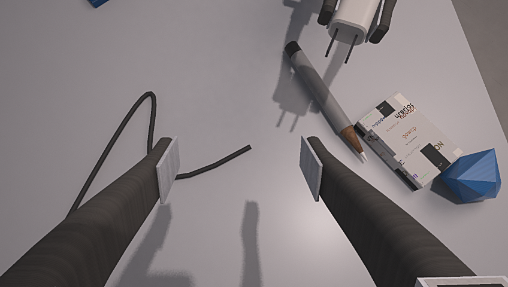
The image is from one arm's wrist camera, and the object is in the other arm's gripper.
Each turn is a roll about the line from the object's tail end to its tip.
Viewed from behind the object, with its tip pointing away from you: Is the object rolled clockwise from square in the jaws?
Yes
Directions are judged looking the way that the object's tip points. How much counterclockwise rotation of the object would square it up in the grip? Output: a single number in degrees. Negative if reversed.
8
